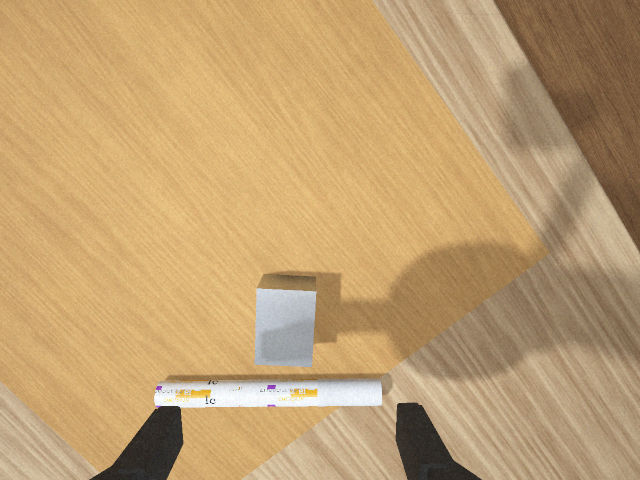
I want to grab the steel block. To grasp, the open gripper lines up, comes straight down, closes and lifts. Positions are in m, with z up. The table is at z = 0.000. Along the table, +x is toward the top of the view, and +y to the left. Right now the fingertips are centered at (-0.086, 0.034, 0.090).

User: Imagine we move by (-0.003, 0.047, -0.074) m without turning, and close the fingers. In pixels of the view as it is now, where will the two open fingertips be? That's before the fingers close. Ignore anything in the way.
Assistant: (146, 347) and (291, 345)

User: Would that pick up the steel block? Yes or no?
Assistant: No
